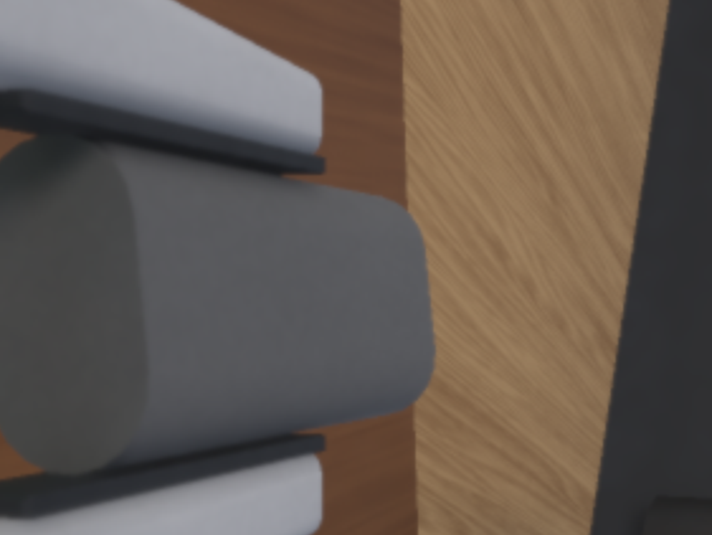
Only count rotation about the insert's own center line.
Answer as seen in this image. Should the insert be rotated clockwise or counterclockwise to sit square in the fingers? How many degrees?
clockwise, 6.5°
